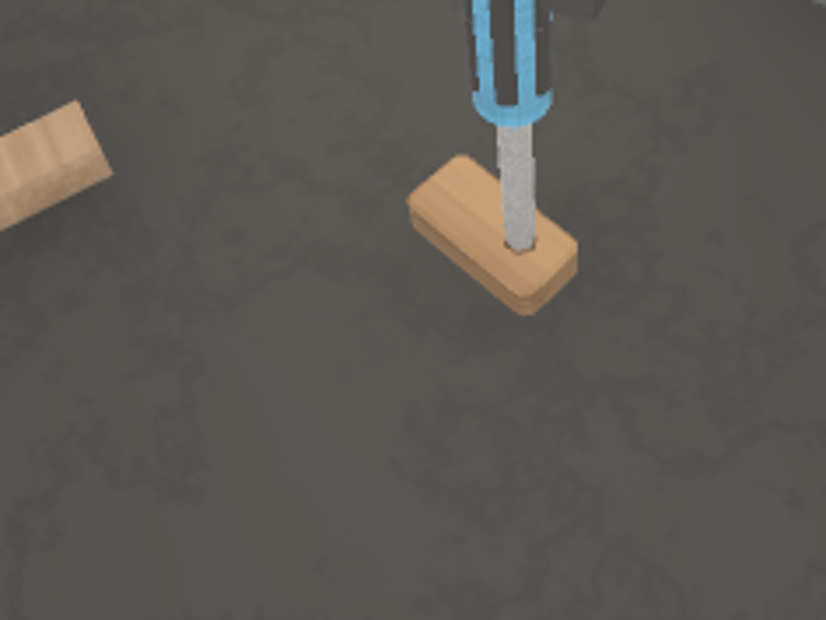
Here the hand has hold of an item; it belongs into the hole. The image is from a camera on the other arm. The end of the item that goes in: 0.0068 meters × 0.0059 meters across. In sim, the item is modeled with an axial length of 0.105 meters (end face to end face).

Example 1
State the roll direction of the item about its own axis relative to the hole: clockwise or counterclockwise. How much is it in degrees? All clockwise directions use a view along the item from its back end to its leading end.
Unclear from this view: somewhere between 5 degrees clockwise and 27 degrees counterclockwise. A closer look or another angle would help.
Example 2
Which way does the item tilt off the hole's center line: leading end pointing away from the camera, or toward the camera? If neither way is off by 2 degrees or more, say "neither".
neither
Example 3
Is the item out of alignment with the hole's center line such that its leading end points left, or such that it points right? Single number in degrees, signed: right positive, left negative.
0
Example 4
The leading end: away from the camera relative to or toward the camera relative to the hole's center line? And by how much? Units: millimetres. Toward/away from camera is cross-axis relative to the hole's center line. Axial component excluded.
0.0 mm
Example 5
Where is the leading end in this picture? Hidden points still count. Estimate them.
(520, 238)
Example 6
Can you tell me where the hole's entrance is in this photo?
(520, 240)
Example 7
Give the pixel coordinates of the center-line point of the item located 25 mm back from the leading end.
(516, 175)
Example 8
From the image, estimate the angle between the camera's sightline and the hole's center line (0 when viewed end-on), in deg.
31
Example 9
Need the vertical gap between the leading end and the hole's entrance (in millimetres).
0.8
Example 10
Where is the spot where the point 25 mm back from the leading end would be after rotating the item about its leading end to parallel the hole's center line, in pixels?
(516, 175)
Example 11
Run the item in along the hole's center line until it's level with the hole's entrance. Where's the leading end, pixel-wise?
(520, 240)
